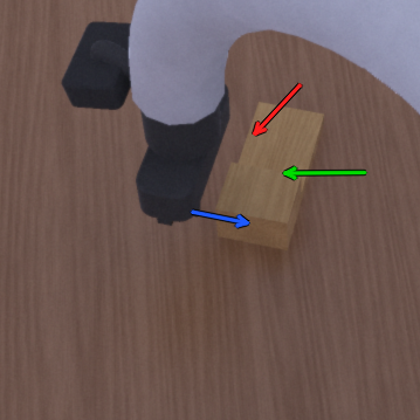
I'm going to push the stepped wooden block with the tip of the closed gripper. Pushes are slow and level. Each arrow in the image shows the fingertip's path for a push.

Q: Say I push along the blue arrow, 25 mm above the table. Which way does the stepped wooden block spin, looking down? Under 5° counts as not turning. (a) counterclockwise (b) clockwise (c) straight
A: a
